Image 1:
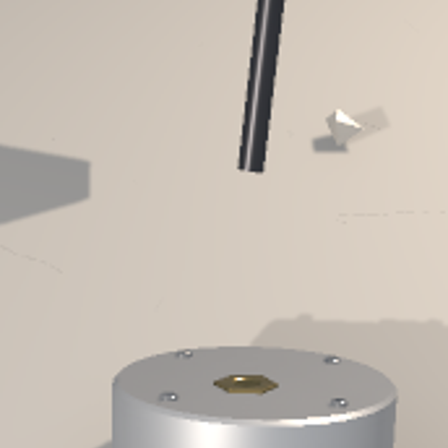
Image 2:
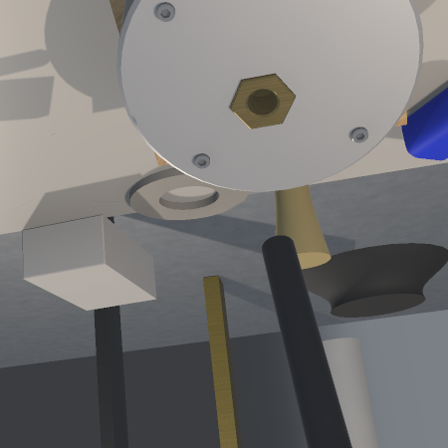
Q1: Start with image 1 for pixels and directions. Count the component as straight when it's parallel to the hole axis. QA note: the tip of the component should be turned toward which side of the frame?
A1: Right

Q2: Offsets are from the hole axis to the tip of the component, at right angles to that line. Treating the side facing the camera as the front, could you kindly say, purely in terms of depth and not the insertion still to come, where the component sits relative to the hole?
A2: Behind it
